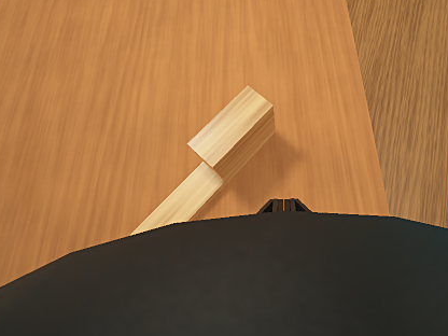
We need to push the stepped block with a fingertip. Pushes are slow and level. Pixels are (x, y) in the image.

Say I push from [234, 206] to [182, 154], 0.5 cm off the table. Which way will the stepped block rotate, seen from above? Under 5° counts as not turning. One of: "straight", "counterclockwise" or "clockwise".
clockwise
